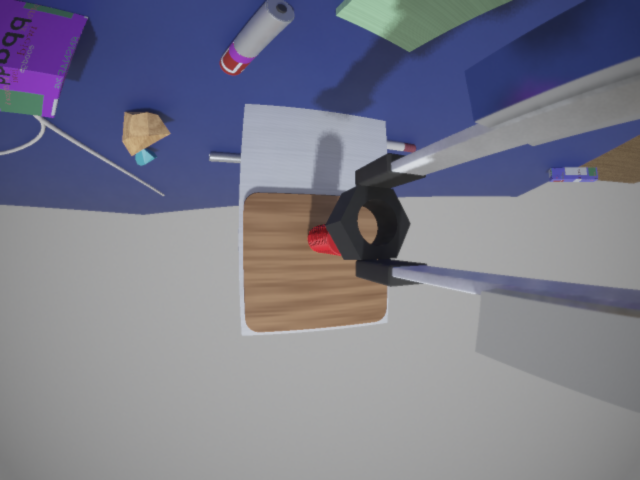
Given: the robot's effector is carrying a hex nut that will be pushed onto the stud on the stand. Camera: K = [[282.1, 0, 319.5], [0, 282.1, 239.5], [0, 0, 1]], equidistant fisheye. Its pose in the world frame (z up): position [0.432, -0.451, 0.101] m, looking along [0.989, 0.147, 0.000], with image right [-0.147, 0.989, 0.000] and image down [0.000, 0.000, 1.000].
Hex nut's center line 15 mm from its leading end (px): (375, 222)
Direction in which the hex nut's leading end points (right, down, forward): [-0.36, 0.07, 0.93]

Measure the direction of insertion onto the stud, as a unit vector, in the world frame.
[0.99, -0.14, 0.00]
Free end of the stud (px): (343, 238)

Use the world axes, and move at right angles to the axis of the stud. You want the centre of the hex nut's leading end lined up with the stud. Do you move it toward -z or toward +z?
+z
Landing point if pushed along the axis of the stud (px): (343, 228)
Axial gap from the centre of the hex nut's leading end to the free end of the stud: 21.6 mm

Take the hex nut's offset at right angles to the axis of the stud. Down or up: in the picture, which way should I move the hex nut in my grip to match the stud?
down

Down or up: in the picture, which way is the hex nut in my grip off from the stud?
up
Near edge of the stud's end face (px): (328, 239)
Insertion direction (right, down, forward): [-0.29, 0.00, 0.96]

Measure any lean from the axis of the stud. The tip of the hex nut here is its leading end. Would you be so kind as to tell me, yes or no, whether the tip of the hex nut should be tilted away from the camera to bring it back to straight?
Yes
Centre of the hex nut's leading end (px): (359, 226)
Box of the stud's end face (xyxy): [328, 222, 358, 254]
